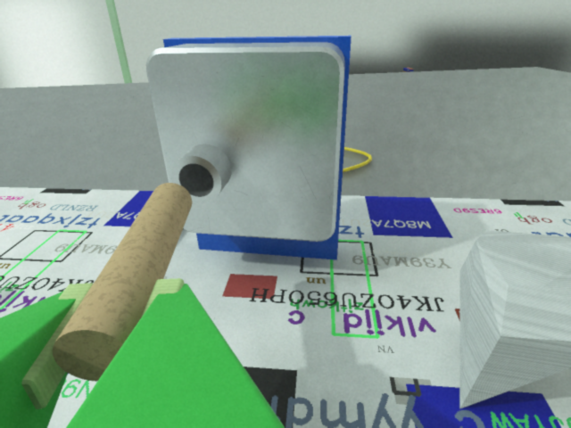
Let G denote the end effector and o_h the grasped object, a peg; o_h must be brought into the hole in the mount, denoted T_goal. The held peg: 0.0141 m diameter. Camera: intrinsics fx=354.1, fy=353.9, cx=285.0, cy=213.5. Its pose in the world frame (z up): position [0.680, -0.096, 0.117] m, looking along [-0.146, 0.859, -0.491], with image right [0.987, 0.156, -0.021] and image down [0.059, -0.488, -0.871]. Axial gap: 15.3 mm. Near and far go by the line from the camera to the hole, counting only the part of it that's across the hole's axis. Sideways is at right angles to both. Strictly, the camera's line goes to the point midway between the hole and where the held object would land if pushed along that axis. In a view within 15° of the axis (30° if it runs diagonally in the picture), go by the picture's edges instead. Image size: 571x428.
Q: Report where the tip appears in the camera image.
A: (172, 200)

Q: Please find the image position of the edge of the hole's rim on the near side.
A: (206, 169)

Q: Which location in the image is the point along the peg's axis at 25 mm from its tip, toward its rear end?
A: (153, 237)

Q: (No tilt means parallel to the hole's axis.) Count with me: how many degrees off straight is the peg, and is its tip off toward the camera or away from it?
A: 10 degrees, away from the camera.

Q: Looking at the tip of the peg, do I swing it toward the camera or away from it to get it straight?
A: Toward

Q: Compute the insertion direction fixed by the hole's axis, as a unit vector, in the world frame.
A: [0.00, 1.00, 0.00]

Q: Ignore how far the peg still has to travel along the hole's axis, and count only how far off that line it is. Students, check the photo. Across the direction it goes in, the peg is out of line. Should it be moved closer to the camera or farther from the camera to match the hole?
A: Closer

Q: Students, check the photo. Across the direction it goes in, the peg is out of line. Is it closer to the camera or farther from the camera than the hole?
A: Farther

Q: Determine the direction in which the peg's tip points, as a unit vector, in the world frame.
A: [-0.21, 0.98, -0.02]

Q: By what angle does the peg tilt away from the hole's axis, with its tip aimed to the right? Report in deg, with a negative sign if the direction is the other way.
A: -8

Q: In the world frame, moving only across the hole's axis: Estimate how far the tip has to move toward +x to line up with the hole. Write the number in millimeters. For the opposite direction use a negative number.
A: 3.3
